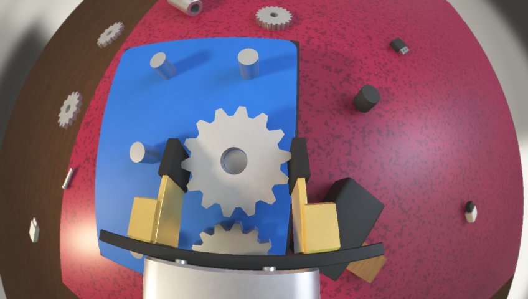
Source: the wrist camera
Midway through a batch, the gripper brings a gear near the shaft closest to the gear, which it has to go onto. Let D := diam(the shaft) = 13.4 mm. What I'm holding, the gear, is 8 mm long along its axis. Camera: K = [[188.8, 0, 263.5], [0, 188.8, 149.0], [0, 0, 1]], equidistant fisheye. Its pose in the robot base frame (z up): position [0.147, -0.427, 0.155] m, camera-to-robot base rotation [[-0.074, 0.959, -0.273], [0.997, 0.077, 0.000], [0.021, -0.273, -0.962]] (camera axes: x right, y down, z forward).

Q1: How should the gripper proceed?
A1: It's lined up and straight, so push it straight on.
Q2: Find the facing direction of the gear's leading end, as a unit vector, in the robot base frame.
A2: [-0.16, 0.01, -0.99]
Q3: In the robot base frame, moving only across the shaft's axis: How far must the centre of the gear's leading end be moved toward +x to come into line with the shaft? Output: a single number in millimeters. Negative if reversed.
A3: 0
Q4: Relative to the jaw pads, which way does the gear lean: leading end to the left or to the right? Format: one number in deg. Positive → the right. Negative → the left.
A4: 0
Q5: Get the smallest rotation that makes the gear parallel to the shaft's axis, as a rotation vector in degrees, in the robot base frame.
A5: [-1, 0, 0]
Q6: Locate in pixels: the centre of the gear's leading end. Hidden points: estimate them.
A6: [236, 161]
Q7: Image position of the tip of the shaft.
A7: [236, 161]
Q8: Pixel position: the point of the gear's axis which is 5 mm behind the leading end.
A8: [234, 161]
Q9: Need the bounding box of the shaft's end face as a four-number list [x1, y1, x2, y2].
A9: [224, 149, 248, 174]
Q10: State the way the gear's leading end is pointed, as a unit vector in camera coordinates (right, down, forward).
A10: [0.00, 0.12, 0.99]
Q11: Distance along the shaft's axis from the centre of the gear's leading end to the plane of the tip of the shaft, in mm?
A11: Can't tell exactly from nearly end-on: roughly 0 to 5 mm. A look from the side would help.
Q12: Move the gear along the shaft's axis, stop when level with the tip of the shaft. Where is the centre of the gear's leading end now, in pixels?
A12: [236, 161]
